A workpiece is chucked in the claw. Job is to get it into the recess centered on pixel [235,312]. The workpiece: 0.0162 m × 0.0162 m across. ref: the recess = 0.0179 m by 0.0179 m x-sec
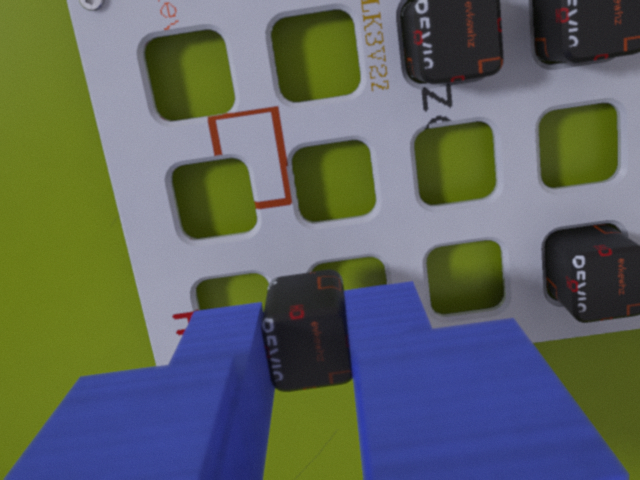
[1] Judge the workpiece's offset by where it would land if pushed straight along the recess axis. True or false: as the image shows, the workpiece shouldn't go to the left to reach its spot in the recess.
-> False

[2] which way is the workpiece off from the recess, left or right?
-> right

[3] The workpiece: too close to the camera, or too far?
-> Too close

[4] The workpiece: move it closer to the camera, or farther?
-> Farther
